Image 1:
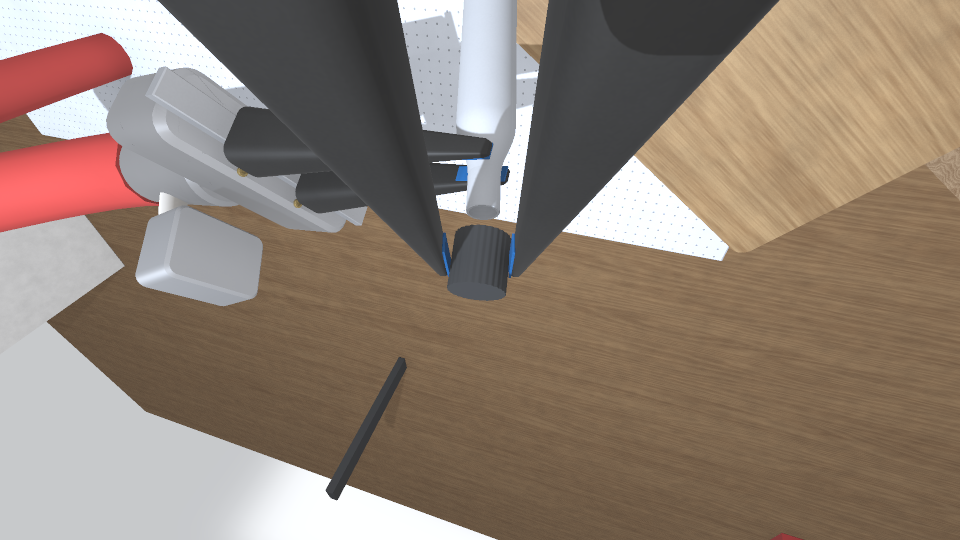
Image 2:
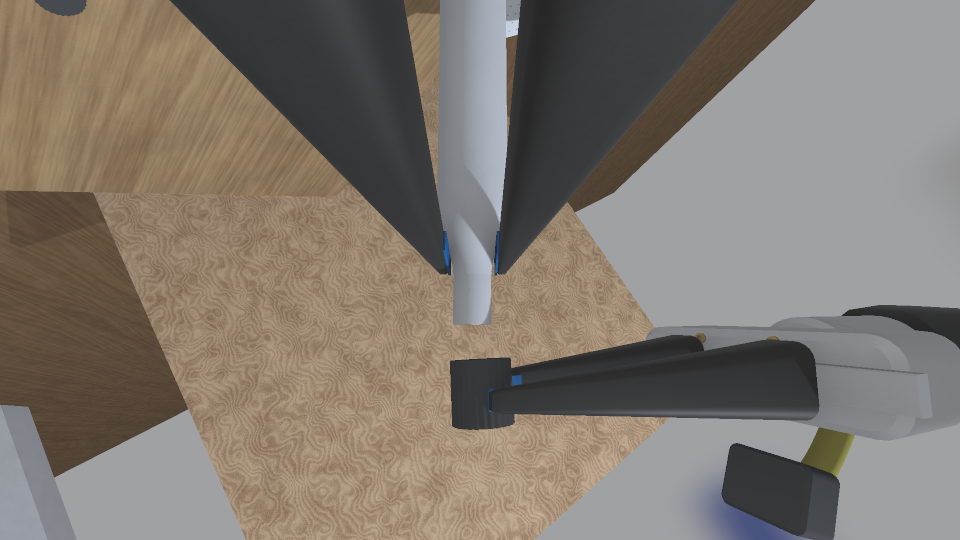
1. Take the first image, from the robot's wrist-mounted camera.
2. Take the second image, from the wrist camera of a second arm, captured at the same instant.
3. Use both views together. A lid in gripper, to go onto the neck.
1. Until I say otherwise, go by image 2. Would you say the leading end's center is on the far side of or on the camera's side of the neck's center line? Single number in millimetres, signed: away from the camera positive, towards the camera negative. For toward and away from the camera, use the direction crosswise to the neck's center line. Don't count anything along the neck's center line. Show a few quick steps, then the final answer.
Image 2: leading end at [480, 359], neck at [472, 324]
Image 1: leading end at [483, 237], neck at [482, 212]
Let g be the gap along the axis, d the offset away from image 2's camera, and s the offset to the right in image 2
s ≈ 2.7 mm
In image 2 it looks 11.5 mm out along the axis: 1.0 g = 11.5
In image 1 it looks 0.4 mm across the axis (right is positive): 0.92 d - 0.4 s = 0.4
Solving: g = 11.5 mm, d = 1.6 mm
Answer: 1.6

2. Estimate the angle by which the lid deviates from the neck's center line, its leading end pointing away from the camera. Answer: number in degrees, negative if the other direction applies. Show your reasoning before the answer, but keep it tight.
Leading end at [480, 359]
20 mm back along its center line: [483, 421]
If it were straight, that would be at [480, 421]
The difference has a component of 1.0 px towards the camera
At about 0.72 px/mm, that's 1.0 / 0.72 = 1.4 mm
Its tail end leans asin(1.4 / 20) = 4° that way, so its leading end points away from the camera
Answer: 4

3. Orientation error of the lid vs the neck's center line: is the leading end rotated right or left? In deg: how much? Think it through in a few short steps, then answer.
Leading end at [480, 359]
20 mm back along its center line: [483, 421]
If it were straight, that would be at [480, 421]
The difference has a component of 3.1 px right
At about 3.05 px/mm, that's 3.1 / 3.05 = 1.0 mm
Its tail end leans asin(1.0 / 20) = 3° that way, so its leading end points left
Answer: 3° left
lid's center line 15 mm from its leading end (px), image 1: [478, 276]
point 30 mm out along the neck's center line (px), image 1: [480, 289]
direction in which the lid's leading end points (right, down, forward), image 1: [0.11, -0.93, 0.34]
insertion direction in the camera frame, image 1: [0.03, -0.94, 0.33]
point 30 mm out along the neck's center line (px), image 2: [471, 417]
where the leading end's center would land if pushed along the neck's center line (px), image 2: [480, 324]
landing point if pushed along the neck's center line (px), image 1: [484, 208]
